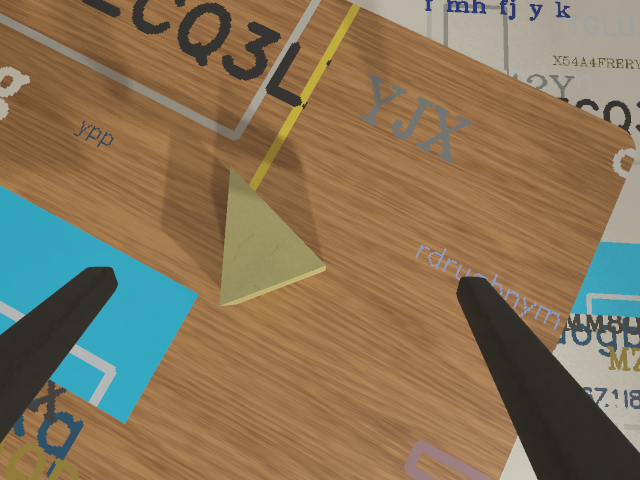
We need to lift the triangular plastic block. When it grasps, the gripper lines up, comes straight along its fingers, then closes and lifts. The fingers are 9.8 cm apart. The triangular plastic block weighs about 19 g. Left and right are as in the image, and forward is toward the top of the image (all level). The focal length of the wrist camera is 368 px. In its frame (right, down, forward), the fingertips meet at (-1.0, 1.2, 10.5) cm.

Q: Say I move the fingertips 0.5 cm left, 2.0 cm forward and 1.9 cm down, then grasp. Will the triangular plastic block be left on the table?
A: Yes.

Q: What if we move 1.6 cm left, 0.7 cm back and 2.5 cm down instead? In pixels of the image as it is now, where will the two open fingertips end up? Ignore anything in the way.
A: (105, 300) and (385, 308)

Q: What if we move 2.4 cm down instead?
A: (153, 280) and (432, 287)

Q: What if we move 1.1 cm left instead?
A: (77, 276) and (419, 286)

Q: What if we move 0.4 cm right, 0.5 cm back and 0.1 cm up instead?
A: (127, 293) and (475, 303)

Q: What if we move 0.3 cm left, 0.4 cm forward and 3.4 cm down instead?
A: (158, 271) and (417, 278)

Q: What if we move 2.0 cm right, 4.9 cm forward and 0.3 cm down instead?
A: (198, 122) and (509, 129)

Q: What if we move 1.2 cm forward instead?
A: (119, 234) and (455, 243)
